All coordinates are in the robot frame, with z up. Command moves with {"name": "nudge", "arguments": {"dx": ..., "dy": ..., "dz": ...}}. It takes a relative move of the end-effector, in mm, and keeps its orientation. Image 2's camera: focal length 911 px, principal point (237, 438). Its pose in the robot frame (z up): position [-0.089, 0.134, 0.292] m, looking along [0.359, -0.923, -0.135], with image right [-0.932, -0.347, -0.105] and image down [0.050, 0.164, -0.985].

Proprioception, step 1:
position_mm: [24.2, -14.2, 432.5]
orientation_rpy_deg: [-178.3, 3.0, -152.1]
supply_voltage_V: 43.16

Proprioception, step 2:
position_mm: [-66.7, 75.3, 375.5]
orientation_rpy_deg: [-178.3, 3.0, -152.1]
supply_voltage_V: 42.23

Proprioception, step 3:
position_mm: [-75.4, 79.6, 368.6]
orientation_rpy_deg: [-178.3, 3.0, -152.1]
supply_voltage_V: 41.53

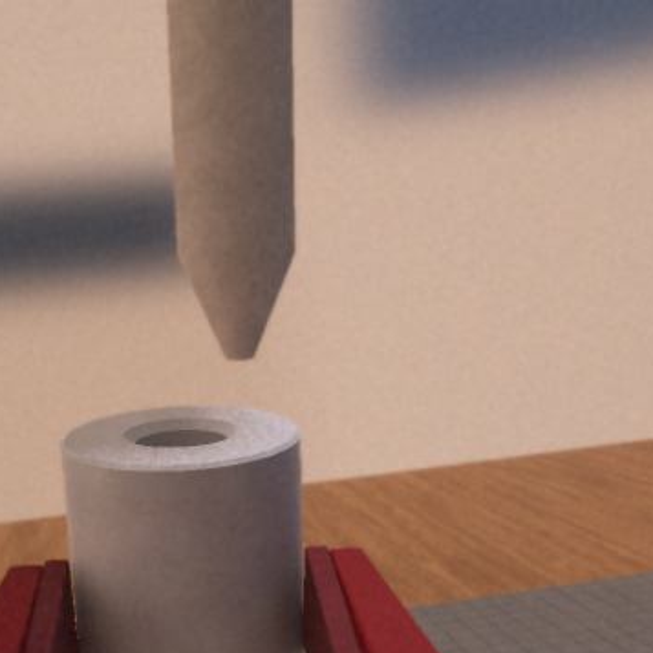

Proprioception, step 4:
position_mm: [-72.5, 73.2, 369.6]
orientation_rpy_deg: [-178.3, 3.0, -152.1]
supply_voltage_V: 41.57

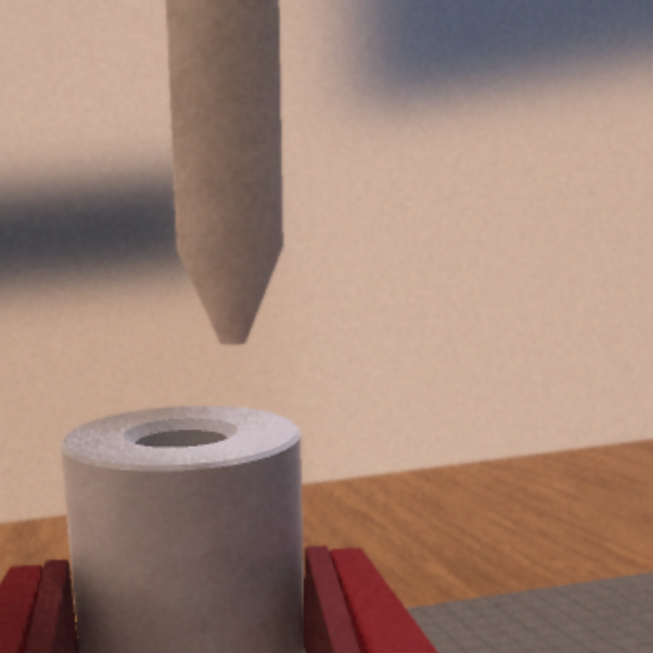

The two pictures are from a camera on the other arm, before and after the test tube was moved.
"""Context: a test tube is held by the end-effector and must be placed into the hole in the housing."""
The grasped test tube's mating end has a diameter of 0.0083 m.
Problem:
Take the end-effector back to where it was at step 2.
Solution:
{"name": "nudge", "arguments": {"dx": 5.8, "dy": 2.1, "dz": 5.9}}
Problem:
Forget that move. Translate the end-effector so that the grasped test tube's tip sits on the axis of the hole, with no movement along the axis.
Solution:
{"name": "nudge", "arguments": {"dx": 8.7, "dy": -8.5, "dz": 1.8}}
